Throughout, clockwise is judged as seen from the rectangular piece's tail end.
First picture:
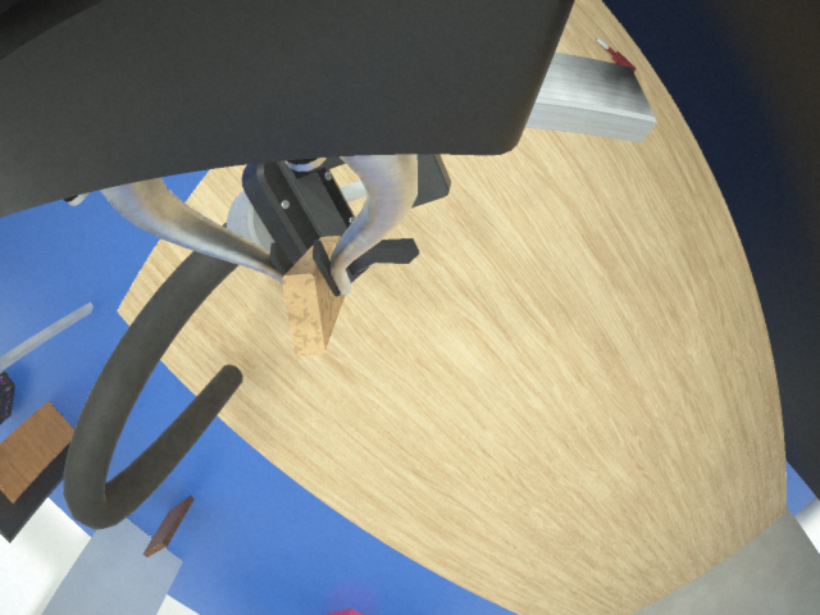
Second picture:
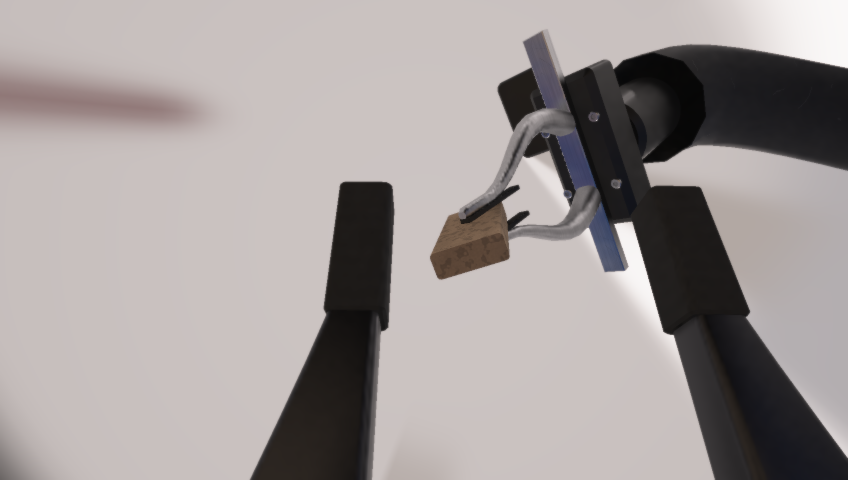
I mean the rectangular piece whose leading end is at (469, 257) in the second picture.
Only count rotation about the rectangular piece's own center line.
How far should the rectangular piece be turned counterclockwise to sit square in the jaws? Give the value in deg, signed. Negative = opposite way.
-3
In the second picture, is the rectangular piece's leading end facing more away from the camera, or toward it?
Toward
